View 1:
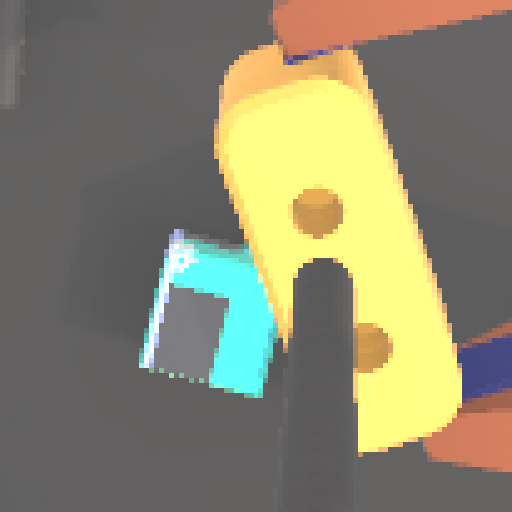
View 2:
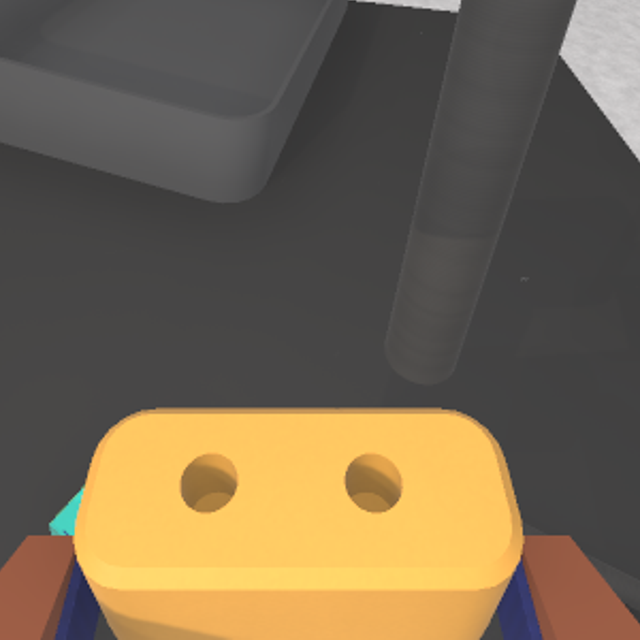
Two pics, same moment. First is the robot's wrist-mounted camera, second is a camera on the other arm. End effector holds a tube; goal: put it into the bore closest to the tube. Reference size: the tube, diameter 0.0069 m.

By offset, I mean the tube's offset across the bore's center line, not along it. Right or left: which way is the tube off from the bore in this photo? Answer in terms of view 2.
It's off to the right.
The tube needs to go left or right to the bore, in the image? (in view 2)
Left
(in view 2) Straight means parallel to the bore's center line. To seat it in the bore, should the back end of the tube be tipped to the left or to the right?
left
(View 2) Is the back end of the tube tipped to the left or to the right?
right
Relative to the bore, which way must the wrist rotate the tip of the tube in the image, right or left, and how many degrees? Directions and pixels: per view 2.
Right, 3 degrees
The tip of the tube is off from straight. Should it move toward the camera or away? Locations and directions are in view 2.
away
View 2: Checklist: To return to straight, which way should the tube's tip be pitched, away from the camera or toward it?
The tip should be pitched 2° away from the camera.
